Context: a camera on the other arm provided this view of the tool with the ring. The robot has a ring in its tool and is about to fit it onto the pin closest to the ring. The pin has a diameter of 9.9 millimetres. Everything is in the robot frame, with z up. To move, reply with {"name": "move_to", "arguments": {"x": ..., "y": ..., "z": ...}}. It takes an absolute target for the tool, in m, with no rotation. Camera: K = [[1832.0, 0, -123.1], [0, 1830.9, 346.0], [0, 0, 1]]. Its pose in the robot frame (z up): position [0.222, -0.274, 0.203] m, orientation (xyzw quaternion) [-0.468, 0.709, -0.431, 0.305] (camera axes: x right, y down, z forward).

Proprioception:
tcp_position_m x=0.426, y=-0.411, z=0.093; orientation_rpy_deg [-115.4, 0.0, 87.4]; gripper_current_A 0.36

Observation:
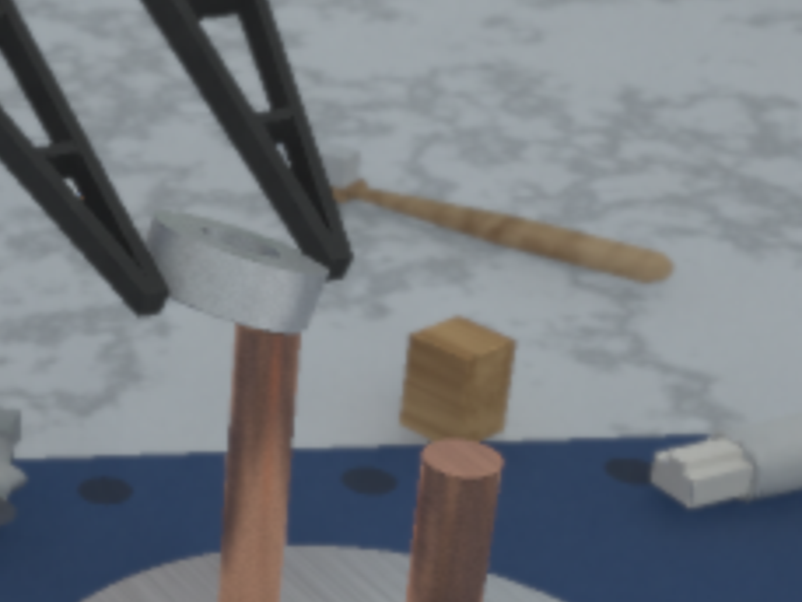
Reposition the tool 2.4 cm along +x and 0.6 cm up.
{"name": "move_to", "arguments": {"x": 0.450, "y": -0.411, "z": 0.099}}
